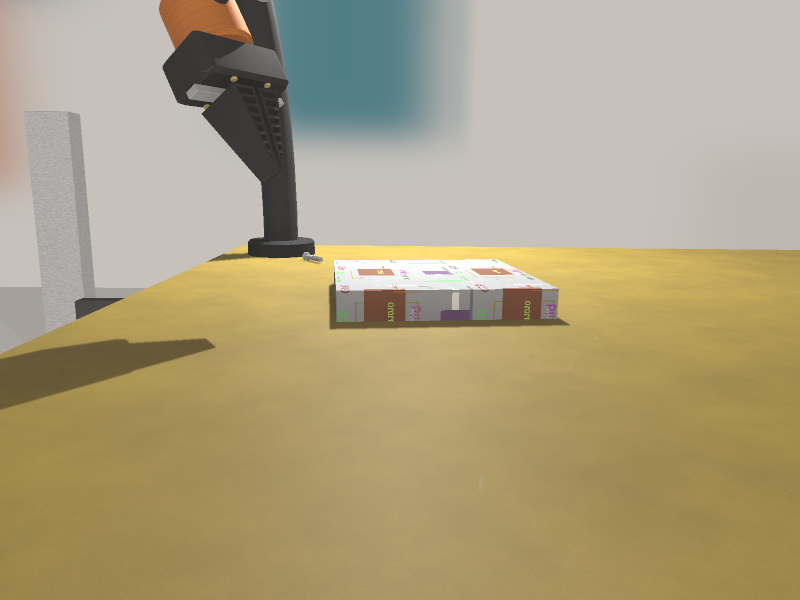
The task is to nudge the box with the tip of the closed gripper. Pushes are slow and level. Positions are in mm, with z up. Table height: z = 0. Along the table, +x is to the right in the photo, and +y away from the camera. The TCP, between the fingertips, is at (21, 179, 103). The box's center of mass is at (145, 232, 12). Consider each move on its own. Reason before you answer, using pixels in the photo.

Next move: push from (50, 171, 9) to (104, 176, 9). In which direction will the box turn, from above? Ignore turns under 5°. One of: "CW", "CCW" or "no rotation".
Center of mass: (430, 285)
Path: (311, 300) to (381, 300)
Looking along the push, its line passes 52 mm right of the center of mass.
Pushing on the right turns it counterclockwise.
Answer: CCW

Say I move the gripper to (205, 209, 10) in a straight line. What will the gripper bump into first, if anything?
Path of the gripper's tip: (273, 176) to (504, 293)
Height above the table: 103 mm to 10 mm
After 169 mm, a finger hits the box at (458, 276).
Answer: The box

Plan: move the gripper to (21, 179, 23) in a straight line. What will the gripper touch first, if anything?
Path of the gripper's tip: (273, 176) to (276, 280)
Height above the table: 103 mm to 23 mm
Nothing is in the way.
Answer: Nothing

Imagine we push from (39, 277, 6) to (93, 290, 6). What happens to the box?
Center of mass: (430, 285)
Path: (316, 281) to (373, 280)
Looking along the push, its line passes 68 mm left of the center of mass.
Pushing on the left turns it clockwise.
Answer: It slides, and turns clockwise by about 15° (seen from above).

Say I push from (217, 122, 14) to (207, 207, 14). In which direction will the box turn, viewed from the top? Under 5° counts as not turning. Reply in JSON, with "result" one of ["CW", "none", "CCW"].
Center of mass: (430, 285)
Path: (543, 309) to (507, 288)
Looking along the push, its line passes 59 mm right of the center of mass.
Pushing on the right turns it counterclockwise.
Answer: {"result": "CCW"}
